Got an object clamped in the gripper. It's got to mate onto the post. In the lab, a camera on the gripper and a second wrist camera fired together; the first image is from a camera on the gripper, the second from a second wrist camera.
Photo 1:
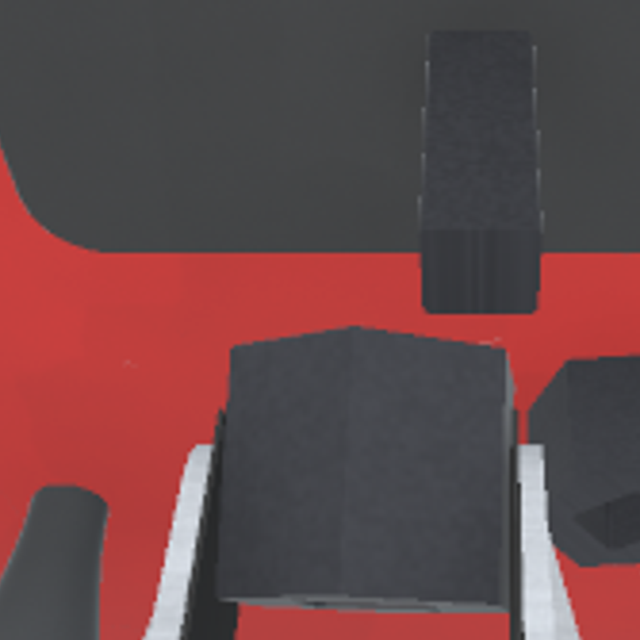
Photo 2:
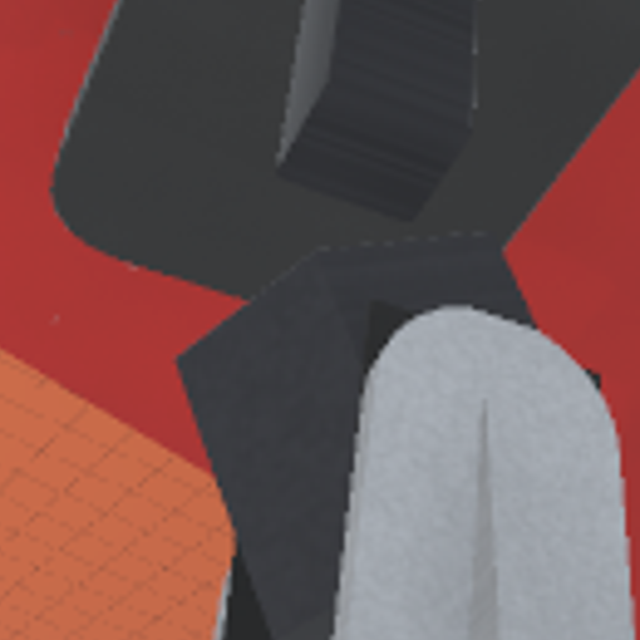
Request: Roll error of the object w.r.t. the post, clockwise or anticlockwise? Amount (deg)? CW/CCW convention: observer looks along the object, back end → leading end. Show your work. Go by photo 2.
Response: Across its leading end, its midline runs from (184, 355) to (498, 310)
Matched to the post, that would run from (188, 348) to (493, 317)
So it's rolled about 4° anticlockwise
Answer: 4 deg anticlockwise
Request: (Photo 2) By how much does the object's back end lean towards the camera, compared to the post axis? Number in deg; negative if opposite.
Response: -11
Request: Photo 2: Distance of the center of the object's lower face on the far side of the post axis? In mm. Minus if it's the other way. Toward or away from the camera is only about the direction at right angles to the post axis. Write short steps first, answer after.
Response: Photo 2: leading end at (349, 331), post at (372, 152)
Photo 1: leading end at (379, 365), post at (480, 273)
Let g be the gap along the axis, d the offset away from photo 2's camera, and s the offset to the right in photo 2
s ≈ -0.5 mm
In photo 2 it looks 14.8 mm out along the axis: 0.7 g + 0.71 d = 14.8
In photo 1 it looks -10.4 mm across the axis (right is positive): -0.95 d + 0.32 s = -10.4
Solving: g = 10.2 mm, d = 10.8 mm
Answer: 10.8
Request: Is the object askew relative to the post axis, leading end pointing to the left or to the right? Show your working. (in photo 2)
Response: Leading end at (349, 331)
10 mm back along its center line: (391, 436)
If it were straight, that would be at (339, 430)
The difference has a component of 52.1 px to the right
At about 12.6 px/mm, that's 52.1 / 12.6 = 4.1 mm
Its back end leans asin(4.1 / 10) = 24° that way, so its leading end points to the left
Answer: left
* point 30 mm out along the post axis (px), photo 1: (481, 509)
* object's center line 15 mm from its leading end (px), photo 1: (372, 510)
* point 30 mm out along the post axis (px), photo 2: (343, 455)
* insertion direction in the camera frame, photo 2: [0.00, -0.78, 0.63]
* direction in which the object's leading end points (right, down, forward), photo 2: [-0.38, -0.84, 0.38]
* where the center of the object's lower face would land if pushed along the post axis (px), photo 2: (358, 241)
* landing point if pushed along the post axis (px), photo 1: (384, 293)
